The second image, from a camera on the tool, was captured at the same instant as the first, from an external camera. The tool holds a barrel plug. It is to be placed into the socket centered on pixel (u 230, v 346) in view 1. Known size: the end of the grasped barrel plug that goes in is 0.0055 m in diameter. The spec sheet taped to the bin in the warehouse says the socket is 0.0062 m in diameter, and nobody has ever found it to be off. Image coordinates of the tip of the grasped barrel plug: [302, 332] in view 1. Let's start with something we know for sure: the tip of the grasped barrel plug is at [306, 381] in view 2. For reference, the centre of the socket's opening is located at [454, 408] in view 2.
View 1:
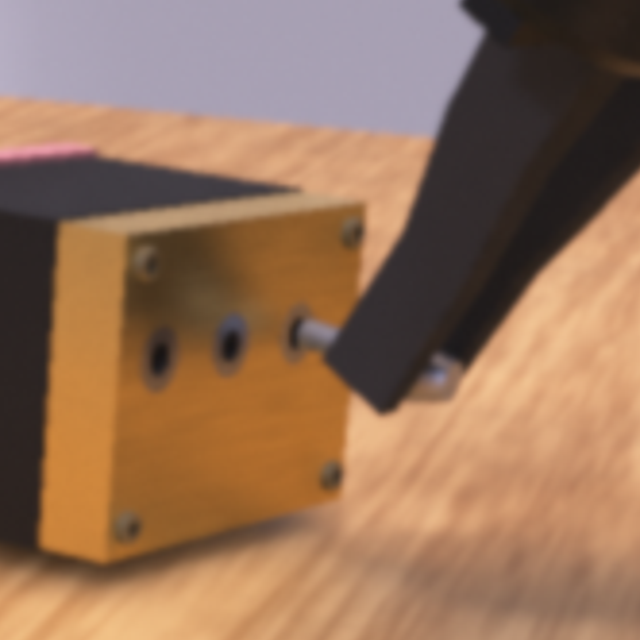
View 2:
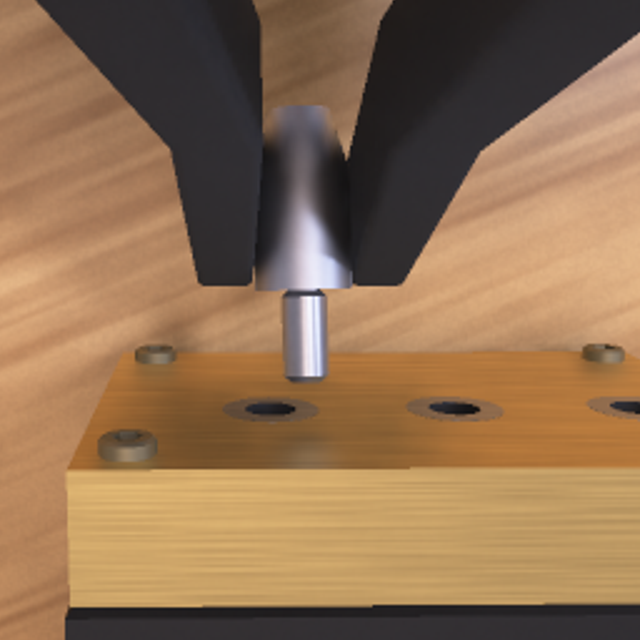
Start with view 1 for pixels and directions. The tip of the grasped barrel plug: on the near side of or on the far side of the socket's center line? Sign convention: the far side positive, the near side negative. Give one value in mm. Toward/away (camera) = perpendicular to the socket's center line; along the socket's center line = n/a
+17.6

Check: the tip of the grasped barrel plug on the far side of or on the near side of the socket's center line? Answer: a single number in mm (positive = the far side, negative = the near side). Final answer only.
+17.6

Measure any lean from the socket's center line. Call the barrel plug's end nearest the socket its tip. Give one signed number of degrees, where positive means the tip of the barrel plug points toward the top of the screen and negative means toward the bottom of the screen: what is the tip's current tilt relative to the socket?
7

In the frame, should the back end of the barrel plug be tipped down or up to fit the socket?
up

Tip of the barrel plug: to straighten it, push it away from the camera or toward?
Away

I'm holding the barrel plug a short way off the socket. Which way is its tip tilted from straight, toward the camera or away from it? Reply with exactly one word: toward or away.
toward

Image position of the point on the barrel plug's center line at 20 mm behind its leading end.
[394, 363]

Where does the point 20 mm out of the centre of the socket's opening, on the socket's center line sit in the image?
[323, 364]

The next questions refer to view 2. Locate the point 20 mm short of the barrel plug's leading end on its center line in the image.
[301, 213]

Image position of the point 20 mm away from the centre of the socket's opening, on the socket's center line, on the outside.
[460, 244]

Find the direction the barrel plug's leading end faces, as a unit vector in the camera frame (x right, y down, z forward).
[0.03, 1.00, 0.02]

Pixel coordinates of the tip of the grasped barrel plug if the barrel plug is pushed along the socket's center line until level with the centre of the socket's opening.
[306, 411]

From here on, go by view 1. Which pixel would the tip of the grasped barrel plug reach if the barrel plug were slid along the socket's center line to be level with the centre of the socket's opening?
[285, 329]
